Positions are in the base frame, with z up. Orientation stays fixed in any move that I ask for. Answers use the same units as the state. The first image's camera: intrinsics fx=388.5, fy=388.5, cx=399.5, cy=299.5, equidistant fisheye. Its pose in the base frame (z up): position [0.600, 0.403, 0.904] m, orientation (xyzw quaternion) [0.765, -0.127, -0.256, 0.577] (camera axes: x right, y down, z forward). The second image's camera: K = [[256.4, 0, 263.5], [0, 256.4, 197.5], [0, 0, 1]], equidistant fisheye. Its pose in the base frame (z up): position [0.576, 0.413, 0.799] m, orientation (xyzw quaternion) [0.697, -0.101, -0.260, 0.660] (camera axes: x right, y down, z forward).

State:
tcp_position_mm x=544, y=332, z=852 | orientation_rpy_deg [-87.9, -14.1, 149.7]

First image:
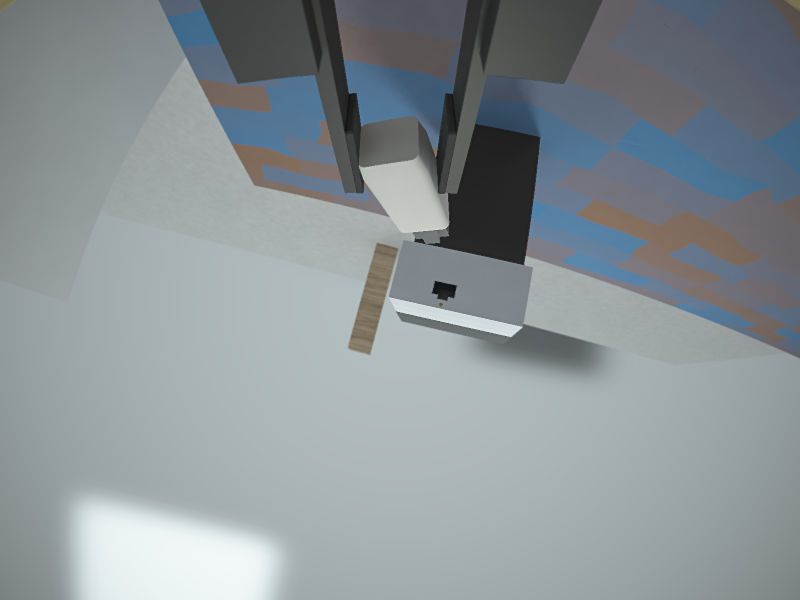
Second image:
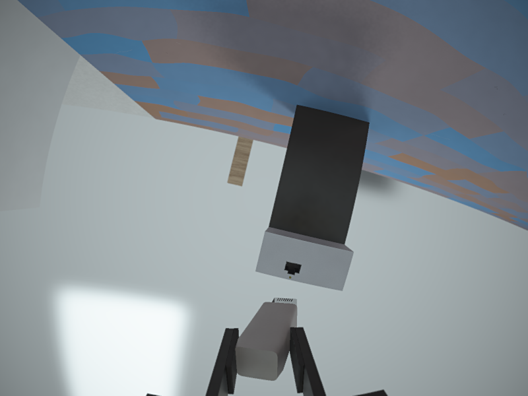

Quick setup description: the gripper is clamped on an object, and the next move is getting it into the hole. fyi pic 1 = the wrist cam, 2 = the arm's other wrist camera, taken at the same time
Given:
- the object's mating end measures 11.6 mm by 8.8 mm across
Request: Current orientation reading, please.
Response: [-87.9, -14.1, 149.7]

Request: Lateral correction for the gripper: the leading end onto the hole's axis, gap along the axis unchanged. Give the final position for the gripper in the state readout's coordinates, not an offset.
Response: x=548, y=330, z=852

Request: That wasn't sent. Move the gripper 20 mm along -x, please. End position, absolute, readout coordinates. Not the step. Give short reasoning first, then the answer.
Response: Now at x=544, y=332, z=852
Move by x=-20, y=0, z=0
x: 544 - 20 = 524
y: 332 + 0 = 332
z: 852 + 0 = 852
=> x=524, y=332, z=852
